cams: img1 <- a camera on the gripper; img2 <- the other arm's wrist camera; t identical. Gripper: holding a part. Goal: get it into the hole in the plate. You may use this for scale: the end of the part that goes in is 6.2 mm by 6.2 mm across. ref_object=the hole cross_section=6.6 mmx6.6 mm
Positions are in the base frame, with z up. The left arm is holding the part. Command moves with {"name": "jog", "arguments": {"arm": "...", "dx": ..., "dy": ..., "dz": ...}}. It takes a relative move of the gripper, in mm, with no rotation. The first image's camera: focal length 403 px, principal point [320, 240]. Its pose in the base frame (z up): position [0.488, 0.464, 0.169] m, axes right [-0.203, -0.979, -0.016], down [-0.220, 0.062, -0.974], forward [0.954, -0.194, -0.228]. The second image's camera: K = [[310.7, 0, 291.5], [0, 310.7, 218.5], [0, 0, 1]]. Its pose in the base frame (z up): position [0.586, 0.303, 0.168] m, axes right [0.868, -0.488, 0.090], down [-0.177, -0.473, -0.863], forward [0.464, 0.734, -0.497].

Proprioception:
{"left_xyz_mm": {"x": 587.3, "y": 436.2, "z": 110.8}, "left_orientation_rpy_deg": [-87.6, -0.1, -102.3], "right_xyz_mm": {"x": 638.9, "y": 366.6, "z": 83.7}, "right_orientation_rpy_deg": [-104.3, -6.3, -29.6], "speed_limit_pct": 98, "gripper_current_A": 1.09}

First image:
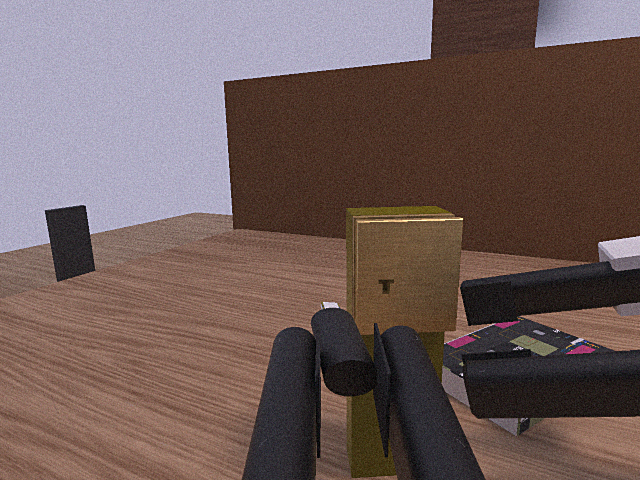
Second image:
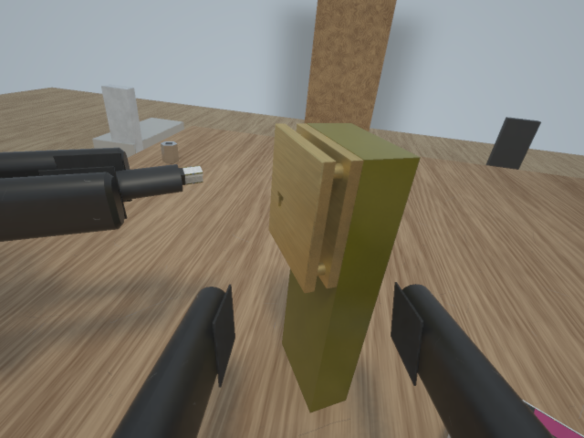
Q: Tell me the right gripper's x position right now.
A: 638.9 mm
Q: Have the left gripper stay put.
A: {"name": "jog", "arguments": {"arm": "left", "dx": 0.0, "dy": 0.0, "dz": 0.0}}
